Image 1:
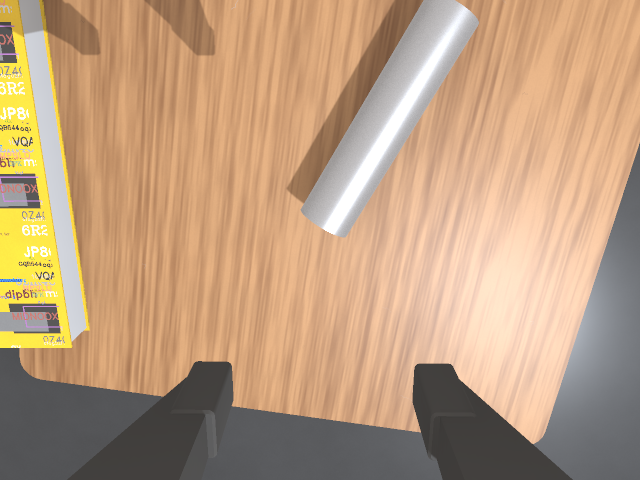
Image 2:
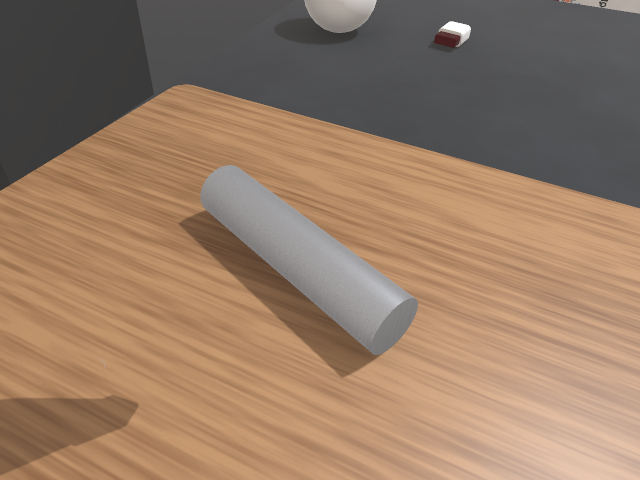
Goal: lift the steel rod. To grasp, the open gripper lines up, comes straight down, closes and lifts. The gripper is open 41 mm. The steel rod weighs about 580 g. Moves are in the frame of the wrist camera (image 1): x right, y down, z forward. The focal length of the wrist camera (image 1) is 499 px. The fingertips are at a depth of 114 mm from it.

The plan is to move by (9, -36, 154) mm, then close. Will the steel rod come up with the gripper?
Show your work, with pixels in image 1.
Open fingertips: (300, 233) and (377, 234)
Their height above the table: 13 mm
Way in: clear.
The fingers overlap it by 14 mm from their tips.
They meet a corner or a slope.
That's too steep for friction to hold.
Answer: No.
